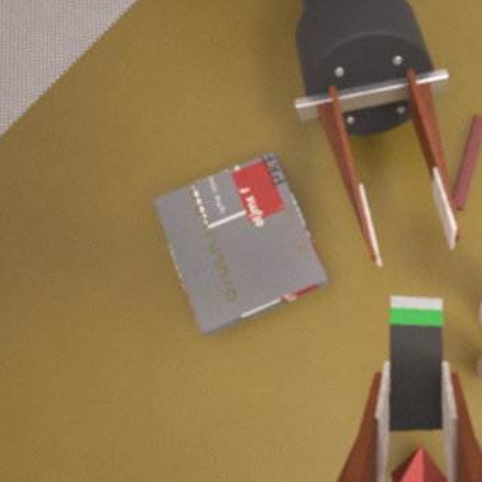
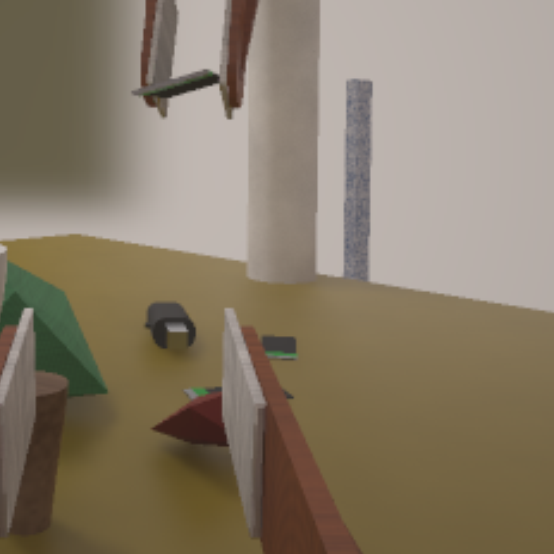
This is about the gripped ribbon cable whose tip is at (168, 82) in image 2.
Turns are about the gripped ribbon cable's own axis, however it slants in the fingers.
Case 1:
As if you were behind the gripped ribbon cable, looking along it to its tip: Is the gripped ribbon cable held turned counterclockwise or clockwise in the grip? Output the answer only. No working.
Clockwise
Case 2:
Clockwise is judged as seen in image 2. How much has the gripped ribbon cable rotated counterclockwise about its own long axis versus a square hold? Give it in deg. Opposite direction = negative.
17
